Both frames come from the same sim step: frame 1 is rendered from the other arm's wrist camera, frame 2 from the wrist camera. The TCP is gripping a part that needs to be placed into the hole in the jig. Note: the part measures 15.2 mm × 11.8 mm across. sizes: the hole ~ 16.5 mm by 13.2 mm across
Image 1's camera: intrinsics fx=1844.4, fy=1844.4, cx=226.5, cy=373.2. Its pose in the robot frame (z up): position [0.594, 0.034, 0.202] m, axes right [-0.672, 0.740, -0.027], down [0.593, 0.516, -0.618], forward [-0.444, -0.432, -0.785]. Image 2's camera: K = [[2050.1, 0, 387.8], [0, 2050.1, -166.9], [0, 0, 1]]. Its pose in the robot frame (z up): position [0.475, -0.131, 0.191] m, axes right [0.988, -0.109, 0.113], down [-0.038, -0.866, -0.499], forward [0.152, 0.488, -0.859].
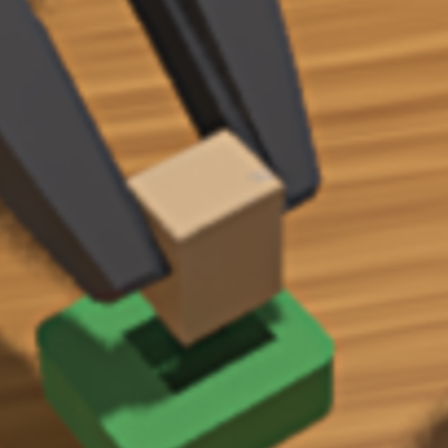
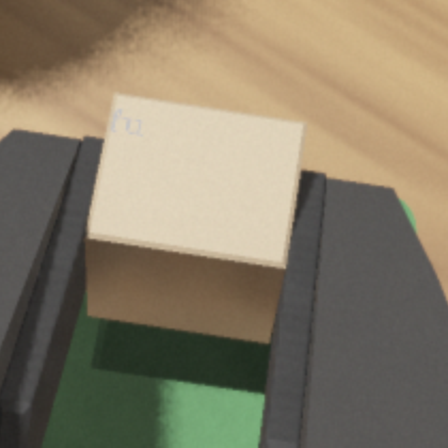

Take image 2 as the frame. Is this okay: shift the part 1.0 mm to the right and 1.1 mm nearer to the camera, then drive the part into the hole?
Yes. It's already straight, so go ahead.
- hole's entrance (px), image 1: (199, 335)
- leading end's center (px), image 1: (208, 291)
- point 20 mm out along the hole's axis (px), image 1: (193, 234)
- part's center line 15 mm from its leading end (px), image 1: (204, 212)
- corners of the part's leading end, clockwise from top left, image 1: (134, 289), (230, 238), (282, 293), (185, 347)
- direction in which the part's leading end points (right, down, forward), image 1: [0.03, 0.62, 0.79]
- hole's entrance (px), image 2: (197, 308)
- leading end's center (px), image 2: (190, 262)
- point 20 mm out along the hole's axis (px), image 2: (206, 233)
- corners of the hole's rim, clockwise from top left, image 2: (118, 223), (301, 251), (279, 396), (90, 368)
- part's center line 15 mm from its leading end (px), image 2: (196, 201)
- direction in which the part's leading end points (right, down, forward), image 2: [-0.11, 0.50, 0.86]
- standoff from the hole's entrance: 9.2 mm
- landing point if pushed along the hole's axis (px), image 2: (187, 295)
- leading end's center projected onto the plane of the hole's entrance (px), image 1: (211, 336)
